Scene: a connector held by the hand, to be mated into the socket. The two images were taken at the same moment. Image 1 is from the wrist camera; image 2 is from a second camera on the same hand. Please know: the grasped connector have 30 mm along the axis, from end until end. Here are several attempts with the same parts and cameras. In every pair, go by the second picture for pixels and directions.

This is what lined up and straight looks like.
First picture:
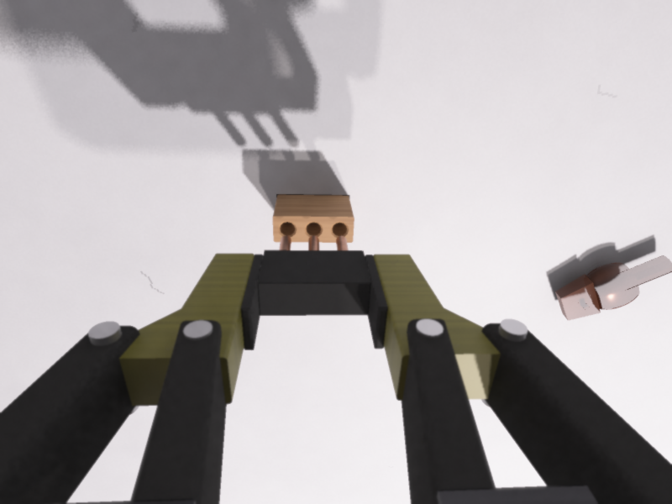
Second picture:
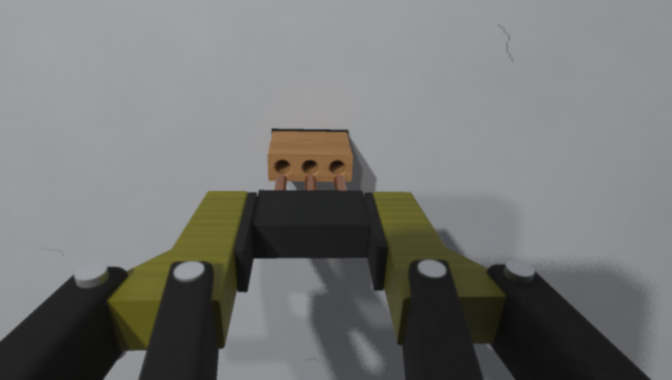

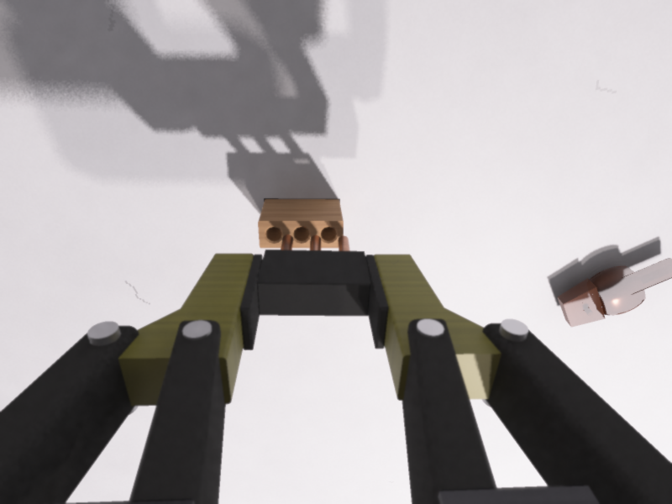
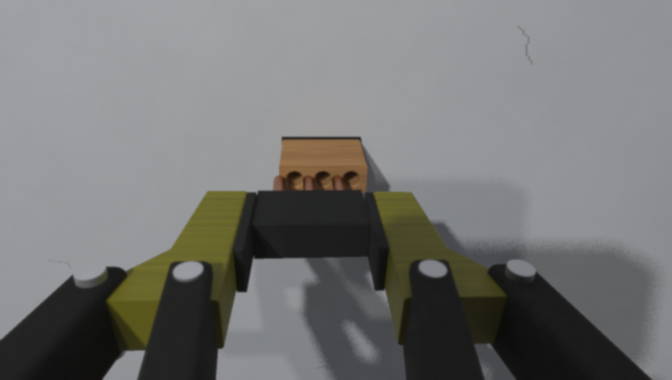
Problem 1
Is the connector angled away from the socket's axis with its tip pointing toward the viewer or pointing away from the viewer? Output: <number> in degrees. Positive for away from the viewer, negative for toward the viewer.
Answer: 2
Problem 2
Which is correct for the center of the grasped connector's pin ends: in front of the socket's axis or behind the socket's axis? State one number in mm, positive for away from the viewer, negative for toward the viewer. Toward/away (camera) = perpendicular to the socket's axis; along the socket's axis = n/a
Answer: -1
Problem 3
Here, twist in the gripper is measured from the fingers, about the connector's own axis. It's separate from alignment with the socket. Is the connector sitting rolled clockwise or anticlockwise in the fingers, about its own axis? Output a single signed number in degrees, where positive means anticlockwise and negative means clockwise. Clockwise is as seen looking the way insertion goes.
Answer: 0
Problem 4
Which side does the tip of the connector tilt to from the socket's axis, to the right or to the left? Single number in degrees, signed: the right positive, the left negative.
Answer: -1
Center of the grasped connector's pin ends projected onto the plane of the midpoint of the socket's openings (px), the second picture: (308, 177)
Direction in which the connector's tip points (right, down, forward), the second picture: [-0.08, -0.45, 0.89]

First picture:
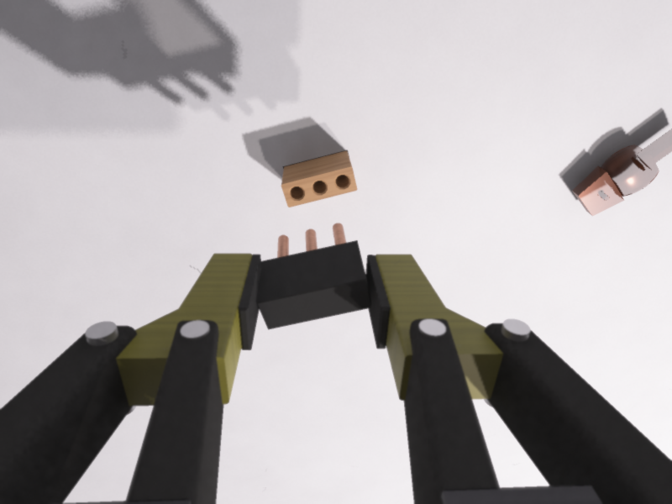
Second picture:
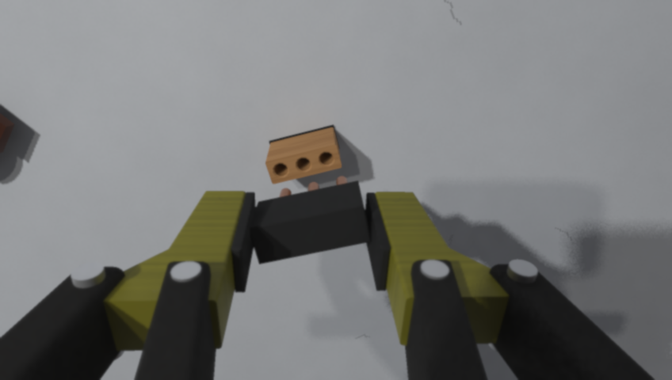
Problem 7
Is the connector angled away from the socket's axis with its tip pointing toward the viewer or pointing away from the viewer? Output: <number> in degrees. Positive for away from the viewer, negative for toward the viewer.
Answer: 6
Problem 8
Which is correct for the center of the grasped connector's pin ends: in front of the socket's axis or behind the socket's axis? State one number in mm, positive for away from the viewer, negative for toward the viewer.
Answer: -4
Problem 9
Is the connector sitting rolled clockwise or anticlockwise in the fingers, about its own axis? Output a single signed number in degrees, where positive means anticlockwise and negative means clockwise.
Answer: 14
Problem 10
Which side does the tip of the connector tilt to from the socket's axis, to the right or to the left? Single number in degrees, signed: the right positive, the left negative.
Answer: 2
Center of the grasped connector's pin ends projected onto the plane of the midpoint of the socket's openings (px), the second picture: (313, 153)
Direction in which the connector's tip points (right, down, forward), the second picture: [-0.02, -0.34, 0.94]

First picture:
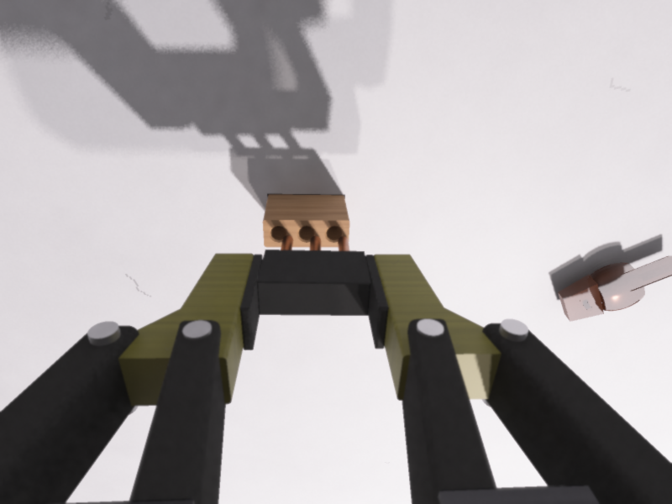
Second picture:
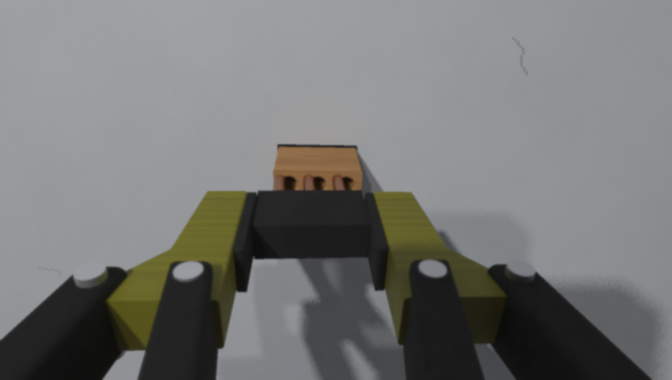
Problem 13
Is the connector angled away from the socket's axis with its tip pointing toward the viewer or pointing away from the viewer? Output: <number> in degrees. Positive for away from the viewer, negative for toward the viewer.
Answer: -3
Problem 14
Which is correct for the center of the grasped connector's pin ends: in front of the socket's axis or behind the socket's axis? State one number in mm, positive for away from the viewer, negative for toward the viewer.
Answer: -2
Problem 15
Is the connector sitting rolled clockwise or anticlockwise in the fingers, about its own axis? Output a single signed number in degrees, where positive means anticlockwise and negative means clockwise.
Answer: 0
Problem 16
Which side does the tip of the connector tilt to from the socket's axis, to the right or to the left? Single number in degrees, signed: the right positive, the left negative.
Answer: -2
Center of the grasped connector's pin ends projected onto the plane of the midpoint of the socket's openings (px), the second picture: (308, 178)
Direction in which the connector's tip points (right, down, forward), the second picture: [-0.08, -0.47, 0.88]
